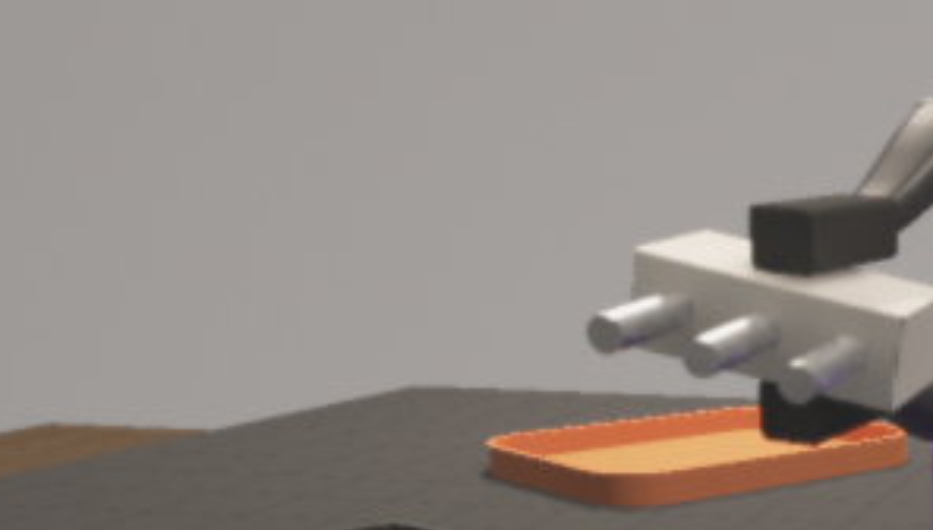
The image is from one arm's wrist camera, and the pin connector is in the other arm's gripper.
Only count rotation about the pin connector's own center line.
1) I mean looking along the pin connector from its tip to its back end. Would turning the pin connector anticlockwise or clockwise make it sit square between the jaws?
Anticlockwise
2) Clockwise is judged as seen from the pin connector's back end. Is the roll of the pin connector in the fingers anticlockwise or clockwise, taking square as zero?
Anticlockwise
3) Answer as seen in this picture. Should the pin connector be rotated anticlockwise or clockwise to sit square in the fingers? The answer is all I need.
Anticlockwise
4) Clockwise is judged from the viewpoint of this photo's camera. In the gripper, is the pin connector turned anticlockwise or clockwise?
Clockwise
